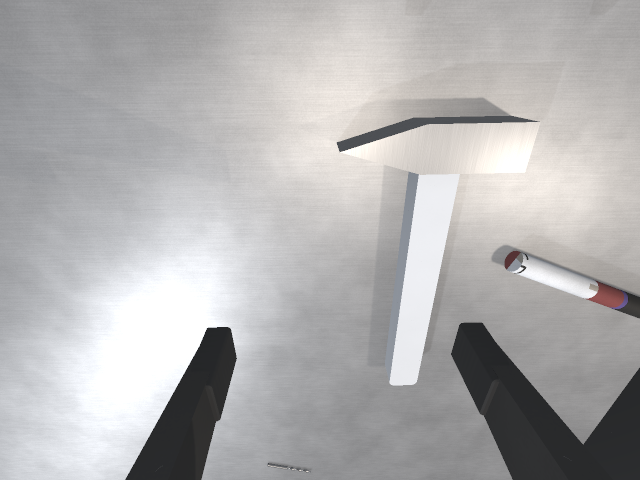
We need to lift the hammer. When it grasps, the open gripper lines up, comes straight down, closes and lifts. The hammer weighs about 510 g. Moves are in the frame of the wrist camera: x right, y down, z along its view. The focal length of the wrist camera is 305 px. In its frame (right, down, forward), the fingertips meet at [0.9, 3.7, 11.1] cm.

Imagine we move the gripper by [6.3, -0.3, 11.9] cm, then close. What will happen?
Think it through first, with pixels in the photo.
Open fingertips: [362, 285] and [468, 283]
Their height above the table: 0.8 cm
Way in: clear.
The fingers overlap it by 1.2 cm from their tips.
Width at the pads: 2.3 cm
Once gripped, the pads press on it head-on.
Weight: about 510 g
Center of mass: [441, 164], 9.2 cm horizontally from the middle of where it's gripped
That's more twist than the pads can resist.
Answer: It swings in the fingers, since they grip too far from its center of mass.
